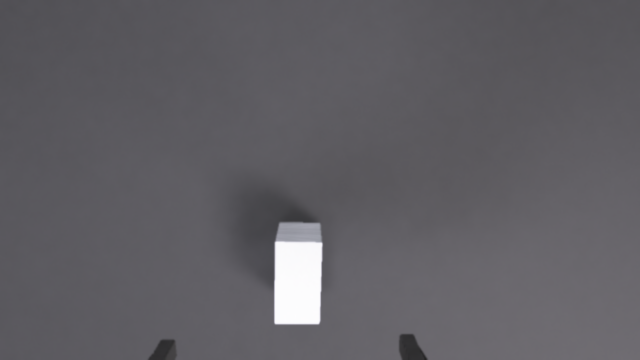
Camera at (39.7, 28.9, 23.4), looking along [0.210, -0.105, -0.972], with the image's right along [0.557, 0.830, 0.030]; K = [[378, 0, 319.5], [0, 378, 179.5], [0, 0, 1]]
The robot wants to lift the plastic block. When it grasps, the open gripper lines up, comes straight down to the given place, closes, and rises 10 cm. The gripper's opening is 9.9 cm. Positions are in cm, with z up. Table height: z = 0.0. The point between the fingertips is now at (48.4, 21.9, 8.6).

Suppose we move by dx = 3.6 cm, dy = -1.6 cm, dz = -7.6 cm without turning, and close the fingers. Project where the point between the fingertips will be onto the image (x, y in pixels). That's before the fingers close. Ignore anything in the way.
(305, 320)

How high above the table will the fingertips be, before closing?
1.0 cm

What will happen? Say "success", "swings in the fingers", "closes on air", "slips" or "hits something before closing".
closes on air

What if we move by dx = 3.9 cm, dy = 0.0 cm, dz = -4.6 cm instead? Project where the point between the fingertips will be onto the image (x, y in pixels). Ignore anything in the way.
(331, 341)
